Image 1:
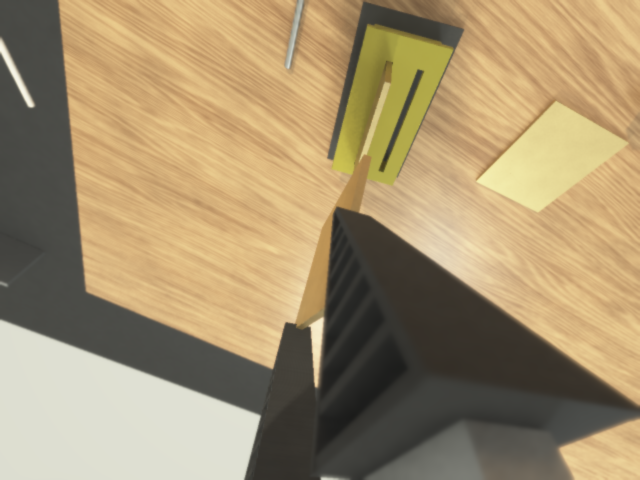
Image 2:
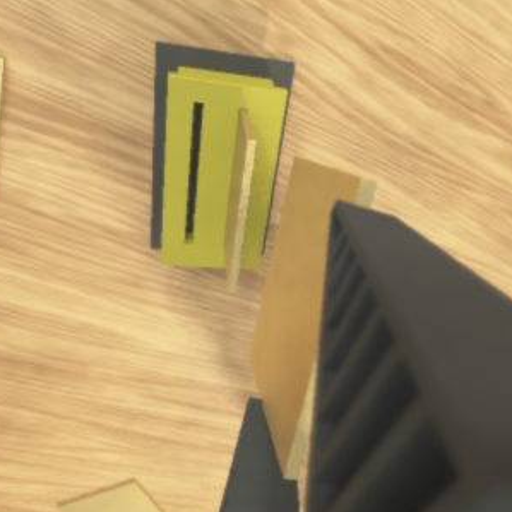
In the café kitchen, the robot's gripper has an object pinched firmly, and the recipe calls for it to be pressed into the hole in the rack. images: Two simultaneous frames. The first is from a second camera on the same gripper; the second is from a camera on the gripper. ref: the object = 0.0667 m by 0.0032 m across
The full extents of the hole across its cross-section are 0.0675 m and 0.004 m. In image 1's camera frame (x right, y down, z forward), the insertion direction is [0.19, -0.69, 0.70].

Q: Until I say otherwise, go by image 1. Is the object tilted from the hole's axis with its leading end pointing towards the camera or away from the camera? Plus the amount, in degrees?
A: Towards, 18°
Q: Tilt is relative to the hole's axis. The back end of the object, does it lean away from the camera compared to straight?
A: Yes
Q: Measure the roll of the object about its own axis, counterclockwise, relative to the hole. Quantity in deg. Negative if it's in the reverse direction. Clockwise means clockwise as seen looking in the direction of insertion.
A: -7
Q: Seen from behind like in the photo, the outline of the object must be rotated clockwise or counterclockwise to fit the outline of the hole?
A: counterclockwise
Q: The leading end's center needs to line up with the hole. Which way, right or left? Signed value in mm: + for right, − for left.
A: +26.0
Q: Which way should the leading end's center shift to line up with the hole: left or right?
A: Right
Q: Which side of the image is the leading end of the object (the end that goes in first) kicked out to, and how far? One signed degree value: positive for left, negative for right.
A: -4°
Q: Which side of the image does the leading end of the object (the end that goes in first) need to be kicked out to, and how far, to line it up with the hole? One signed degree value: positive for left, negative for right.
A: 4°
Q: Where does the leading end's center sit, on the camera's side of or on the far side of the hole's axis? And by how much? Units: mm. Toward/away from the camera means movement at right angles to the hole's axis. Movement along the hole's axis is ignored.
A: Far side, 4.4 mm
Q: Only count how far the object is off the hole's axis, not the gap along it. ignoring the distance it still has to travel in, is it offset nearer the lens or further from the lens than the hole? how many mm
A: further from the lens, 4.4 mm
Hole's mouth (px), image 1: (398, 127)
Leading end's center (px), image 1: (341, 199)
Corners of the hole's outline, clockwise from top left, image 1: (417, 69), (424, 70), (383, 172), (378, 171)
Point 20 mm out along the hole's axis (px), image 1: (398, 141)
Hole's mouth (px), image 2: (193, 179)
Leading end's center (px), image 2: (274, 261)
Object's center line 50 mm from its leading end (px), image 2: (315, 321)
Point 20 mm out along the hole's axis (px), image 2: (193, 200)
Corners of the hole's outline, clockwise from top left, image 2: (193, 101), (203, 102), (192, 244), (184, 244)
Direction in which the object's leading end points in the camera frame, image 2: [-0.24, -0.26, 0.93]
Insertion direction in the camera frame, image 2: [-0.19, -0.56, 0.81]
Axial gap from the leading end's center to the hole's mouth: 75.9 mm
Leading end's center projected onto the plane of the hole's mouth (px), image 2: (251, 163)
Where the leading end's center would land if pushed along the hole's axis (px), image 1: (357, 131)
